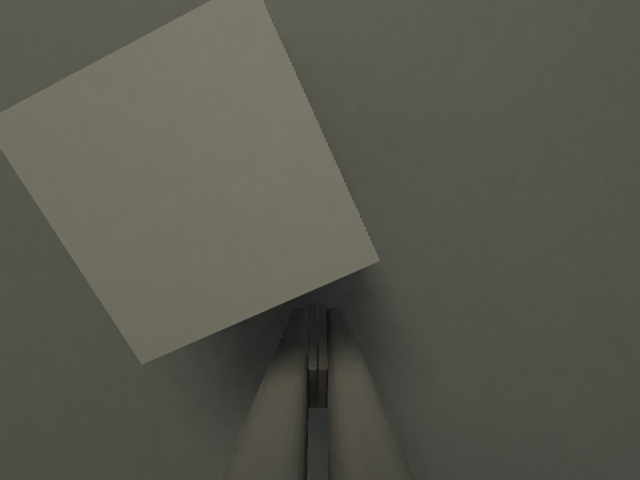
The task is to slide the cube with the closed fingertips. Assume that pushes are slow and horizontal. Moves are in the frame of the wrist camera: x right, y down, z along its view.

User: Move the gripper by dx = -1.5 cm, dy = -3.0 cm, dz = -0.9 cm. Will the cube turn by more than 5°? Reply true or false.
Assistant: false

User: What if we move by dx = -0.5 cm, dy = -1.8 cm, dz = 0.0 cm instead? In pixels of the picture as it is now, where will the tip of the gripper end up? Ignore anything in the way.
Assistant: (299, 266)

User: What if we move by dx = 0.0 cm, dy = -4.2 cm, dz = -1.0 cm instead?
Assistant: (317, 179)
